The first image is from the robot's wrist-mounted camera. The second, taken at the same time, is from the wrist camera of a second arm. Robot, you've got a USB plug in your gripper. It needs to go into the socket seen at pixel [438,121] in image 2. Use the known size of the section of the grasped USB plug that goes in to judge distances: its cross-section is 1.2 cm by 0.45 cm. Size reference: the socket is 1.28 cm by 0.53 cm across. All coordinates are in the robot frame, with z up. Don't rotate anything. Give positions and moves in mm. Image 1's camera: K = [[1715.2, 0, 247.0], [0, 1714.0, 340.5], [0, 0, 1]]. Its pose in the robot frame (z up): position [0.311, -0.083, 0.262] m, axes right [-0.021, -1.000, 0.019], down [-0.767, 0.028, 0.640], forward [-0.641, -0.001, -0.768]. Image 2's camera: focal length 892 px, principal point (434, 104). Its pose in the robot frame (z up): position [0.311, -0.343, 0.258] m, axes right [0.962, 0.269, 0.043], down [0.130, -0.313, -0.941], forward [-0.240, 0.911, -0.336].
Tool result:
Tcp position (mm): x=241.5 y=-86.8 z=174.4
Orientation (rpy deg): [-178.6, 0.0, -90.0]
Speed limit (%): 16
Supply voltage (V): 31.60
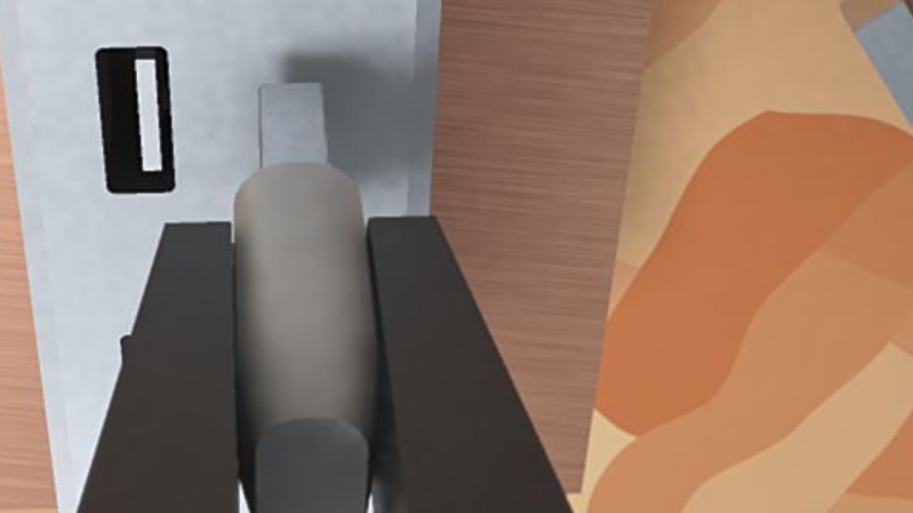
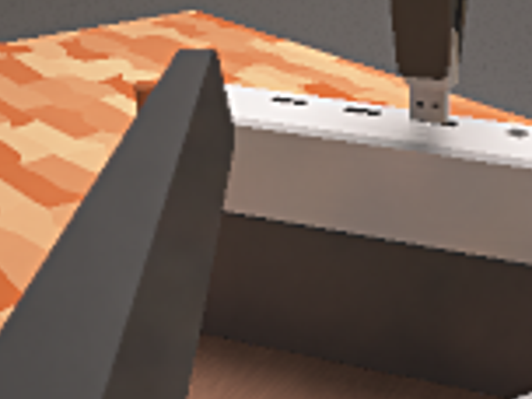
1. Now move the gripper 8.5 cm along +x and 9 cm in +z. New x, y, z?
x=326.5 y=-86.8 z=264.4
